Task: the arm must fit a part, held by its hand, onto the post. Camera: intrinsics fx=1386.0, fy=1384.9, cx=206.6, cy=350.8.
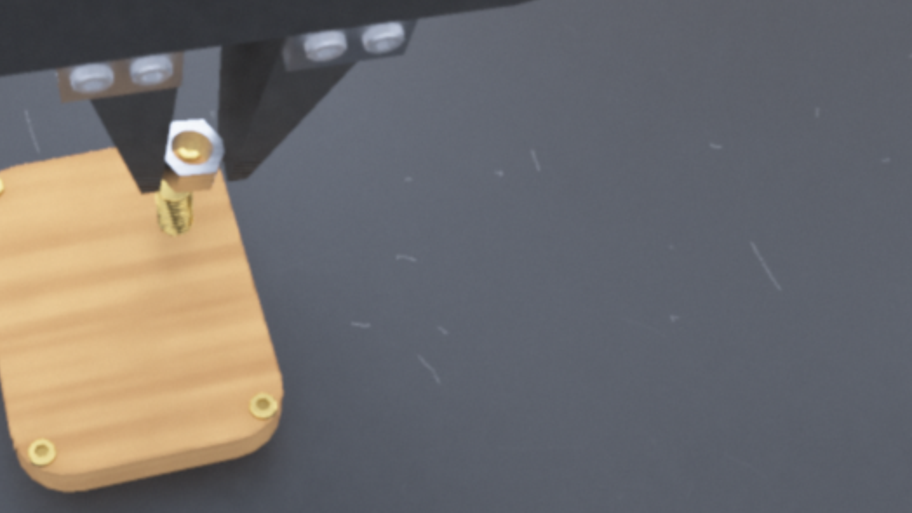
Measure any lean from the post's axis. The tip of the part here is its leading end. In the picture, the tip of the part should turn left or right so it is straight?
right

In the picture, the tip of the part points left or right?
left

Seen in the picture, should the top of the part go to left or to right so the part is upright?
left

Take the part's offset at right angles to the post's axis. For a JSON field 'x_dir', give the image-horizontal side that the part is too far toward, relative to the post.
right

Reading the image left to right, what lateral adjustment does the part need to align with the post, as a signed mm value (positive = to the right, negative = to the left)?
-2.8 mm

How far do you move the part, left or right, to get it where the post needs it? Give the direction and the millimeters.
2.8 mm left
